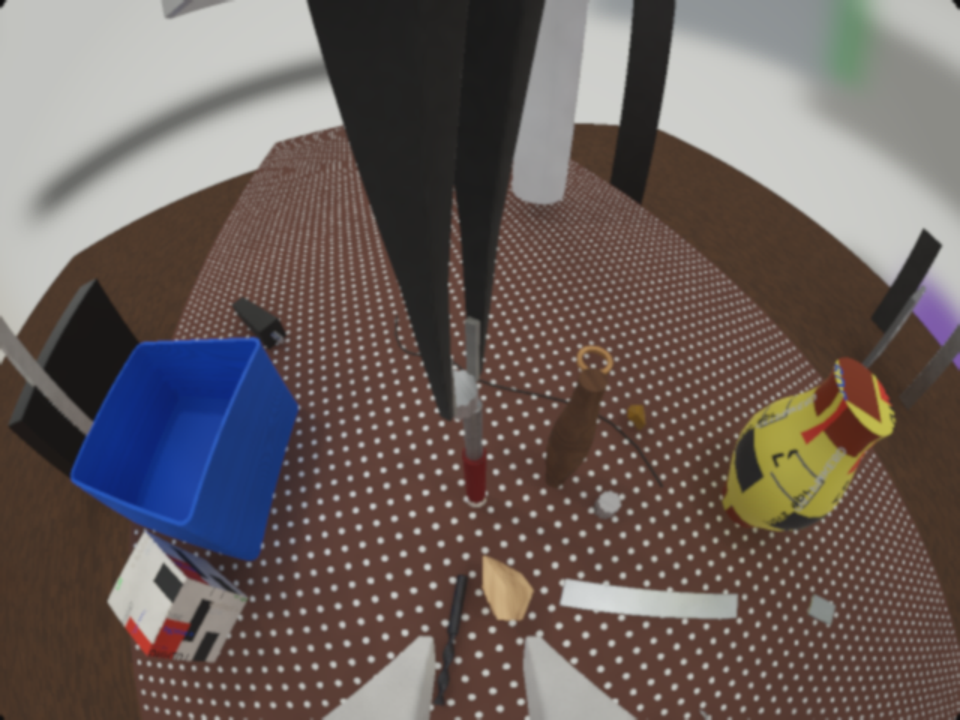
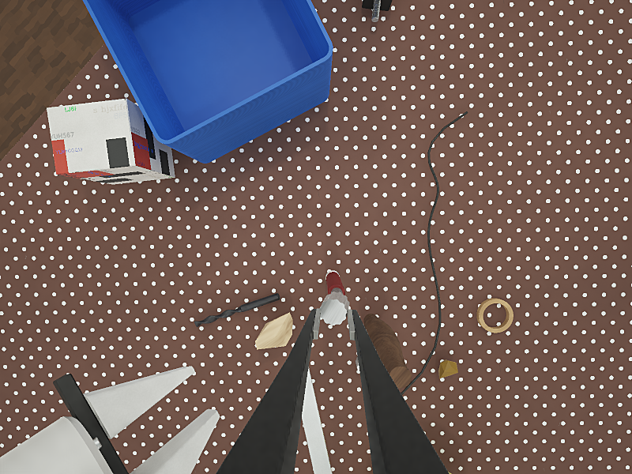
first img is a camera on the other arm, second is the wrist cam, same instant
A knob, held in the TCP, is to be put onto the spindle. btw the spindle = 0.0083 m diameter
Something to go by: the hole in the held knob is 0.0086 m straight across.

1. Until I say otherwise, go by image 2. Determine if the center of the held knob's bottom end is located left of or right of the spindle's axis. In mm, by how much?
Left, 1.6 mm
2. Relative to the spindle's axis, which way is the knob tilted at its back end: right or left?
Left
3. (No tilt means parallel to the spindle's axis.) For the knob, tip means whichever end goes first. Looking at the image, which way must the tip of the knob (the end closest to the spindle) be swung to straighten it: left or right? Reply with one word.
left
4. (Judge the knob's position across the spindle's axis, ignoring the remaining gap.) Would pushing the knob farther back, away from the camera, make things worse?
No
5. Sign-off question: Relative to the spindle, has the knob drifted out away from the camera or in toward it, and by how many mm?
In toward the camera, 4.4 mm
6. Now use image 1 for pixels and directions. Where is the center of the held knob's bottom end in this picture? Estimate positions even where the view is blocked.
(460, 402)
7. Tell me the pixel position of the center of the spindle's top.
(472, 403)
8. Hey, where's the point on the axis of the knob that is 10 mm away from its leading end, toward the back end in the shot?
(457, 391)
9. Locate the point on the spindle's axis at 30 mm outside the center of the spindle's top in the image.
(469, 352)
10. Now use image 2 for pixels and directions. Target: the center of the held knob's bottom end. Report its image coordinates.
(336, 304)
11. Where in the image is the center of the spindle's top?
(340, 310)
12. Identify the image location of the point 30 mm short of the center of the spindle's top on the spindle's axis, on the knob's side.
(344, 327)
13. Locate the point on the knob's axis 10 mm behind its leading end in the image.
(333, 310)
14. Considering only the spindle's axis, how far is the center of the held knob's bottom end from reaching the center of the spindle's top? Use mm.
1.7 mm
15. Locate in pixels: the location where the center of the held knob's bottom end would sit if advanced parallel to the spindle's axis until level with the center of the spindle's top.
(336, 303)
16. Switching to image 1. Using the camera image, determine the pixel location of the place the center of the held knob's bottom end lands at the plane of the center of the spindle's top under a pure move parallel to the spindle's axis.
(460, 404)
